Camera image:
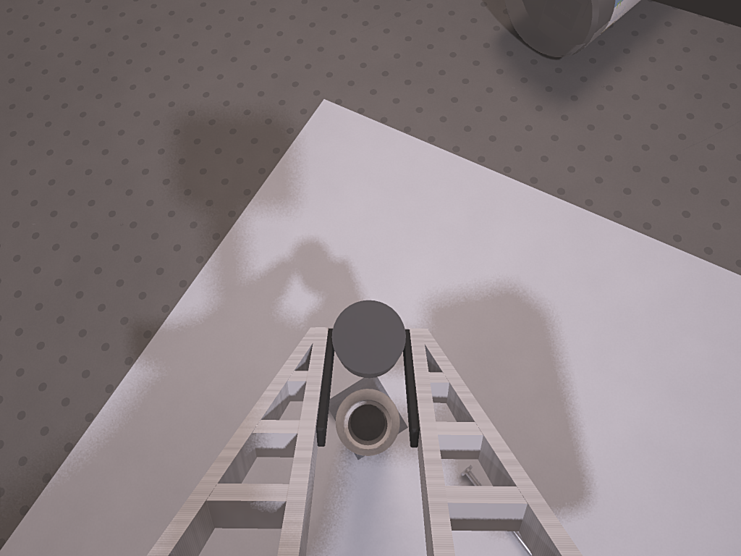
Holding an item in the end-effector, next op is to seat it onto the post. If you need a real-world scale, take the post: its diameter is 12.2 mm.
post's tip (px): (367, 424)
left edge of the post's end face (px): (343, 424)
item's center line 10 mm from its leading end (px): (368, 340)
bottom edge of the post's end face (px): (367, 450)
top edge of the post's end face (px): (367, 399)
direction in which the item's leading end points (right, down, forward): [0.00, 0.25, 0.97]
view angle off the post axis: 2°

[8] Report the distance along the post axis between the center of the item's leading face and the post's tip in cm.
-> Can't tell exactly when looking along the axis: probably 0.00 to 0.70 cm. A look from the side would settle it.
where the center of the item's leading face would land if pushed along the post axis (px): (368, 345)

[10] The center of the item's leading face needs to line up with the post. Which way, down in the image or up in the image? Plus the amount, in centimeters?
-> 1.99 cm down
